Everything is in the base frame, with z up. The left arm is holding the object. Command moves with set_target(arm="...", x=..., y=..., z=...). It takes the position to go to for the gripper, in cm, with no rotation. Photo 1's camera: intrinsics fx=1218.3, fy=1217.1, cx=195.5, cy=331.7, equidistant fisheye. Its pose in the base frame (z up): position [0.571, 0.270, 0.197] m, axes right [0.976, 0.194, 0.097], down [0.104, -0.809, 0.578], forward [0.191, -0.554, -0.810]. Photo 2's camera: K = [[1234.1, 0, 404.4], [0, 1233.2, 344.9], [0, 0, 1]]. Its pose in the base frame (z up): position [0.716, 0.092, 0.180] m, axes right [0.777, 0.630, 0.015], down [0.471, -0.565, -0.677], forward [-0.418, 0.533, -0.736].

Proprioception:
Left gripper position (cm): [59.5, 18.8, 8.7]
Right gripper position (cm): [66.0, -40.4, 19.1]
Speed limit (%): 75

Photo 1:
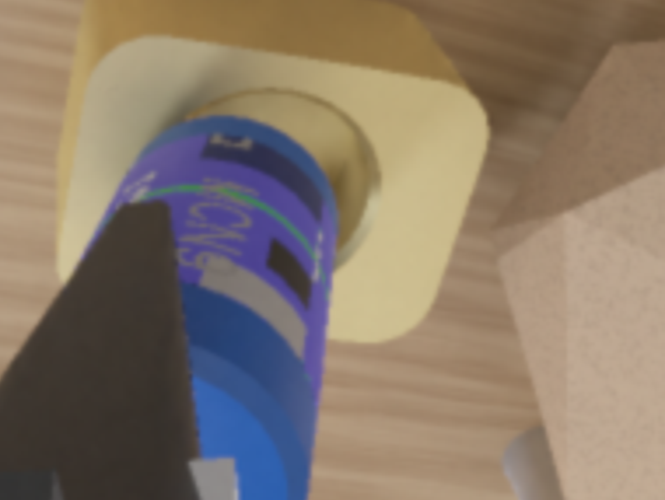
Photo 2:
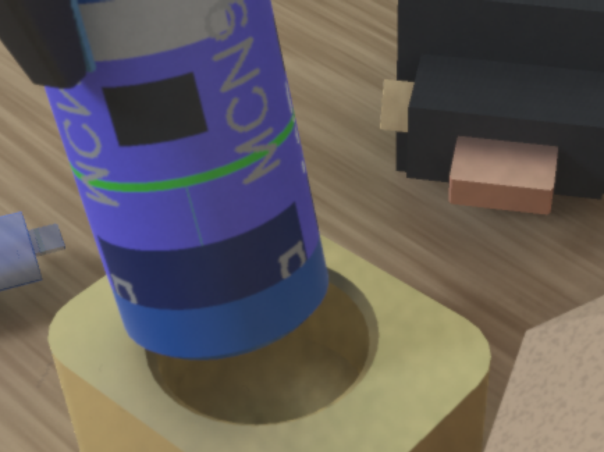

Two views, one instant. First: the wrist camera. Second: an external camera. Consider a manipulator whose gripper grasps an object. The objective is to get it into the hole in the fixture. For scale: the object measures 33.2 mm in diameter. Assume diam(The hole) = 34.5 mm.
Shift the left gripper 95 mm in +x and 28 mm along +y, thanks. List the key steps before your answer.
Now at [59.5, 18.8, 8.7]
Move by [9.5, 2.8, 0.0]
x: 59.5 + 9.5 = 69.0
y: 18.8 + 2.8 = 21.6
z: 8.7 + 0.0 = 8.7
So: set_target(arm="left", x=69.0, y=21.6, z=8.7)
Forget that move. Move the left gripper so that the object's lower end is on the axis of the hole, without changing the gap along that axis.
set_target(arm="left", x=60.1, y=18.9, z=8.7)
